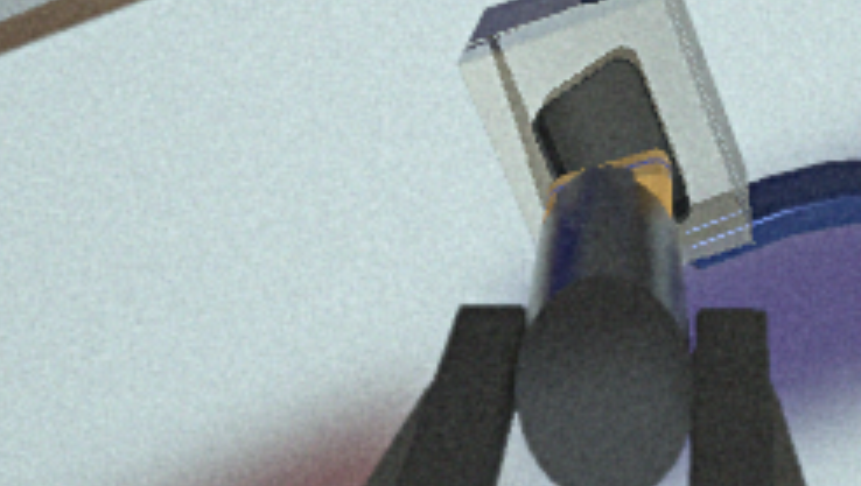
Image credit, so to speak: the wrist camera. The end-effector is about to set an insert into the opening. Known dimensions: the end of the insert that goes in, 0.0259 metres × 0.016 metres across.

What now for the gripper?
Tilt the insert's back end 5 degrees farther from the camera, pivoting on its tip. Twist it 19 degrees counterclockwise, as seen from its back end. Move the insert 2 mm left and 1 mm closer to the camera. Then slide it straight in.

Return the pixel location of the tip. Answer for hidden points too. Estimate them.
[610, 239]

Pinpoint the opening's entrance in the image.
[607, 156]

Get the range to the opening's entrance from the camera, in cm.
19.7 cm

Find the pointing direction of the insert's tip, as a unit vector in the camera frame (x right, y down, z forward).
[-0.01, -0.26, 0.97]

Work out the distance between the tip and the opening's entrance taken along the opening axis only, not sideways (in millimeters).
25

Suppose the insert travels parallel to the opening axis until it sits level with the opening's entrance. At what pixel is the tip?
[619, 161]

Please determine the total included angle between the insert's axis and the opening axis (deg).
5

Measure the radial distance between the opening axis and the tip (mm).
2
